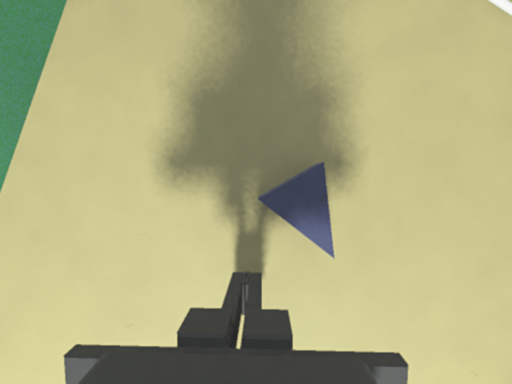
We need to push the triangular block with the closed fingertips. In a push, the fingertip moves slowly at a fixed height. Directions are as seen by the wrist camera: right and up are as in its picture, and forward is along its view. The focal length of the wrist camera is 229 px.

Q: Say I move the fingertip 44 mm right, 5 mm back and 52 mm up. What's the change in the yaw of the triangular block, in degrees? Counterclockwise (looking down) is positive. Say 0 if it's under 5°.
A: 38
